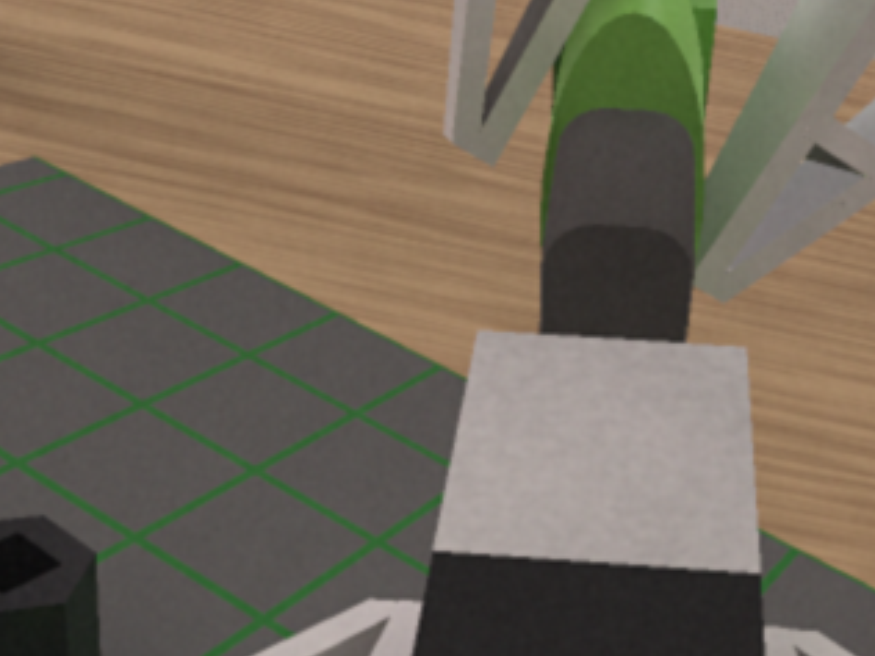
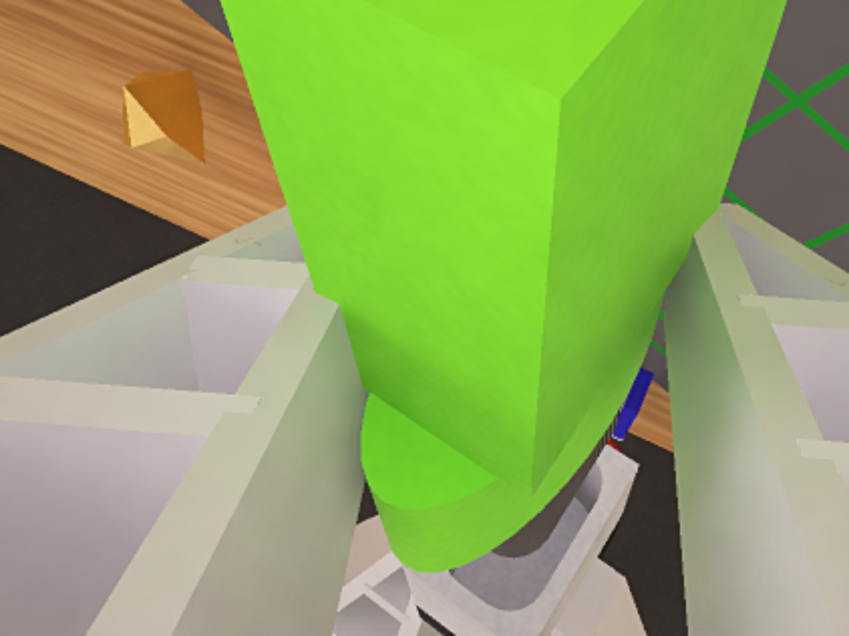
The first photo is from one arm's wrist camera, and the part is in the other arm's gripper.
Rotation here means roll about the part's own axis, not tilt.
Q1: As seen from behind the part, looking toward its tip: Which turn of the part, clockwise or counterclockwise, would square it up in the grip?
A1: counterclockwise
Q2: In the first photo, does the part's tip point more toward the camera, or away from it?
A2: toward
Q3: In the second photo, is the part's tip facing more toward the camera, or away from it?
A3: away
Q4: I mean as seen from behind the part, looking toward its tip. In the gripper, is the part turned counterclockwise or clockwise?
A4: clockwise
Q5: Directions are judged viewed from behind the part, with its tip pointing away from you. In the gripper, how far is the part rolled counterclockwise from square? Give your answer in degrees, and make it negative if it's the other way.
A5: -30
